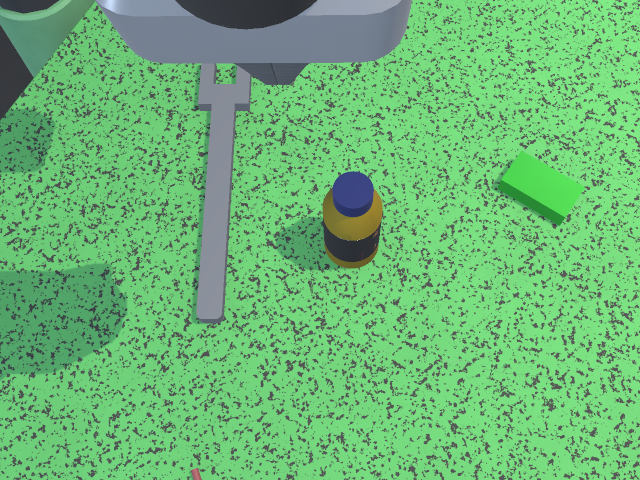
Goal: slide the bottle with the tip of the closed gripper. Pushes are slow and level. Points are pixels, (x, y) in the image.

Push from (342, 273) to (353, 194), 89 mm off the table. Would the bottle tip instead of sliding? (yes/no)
yes
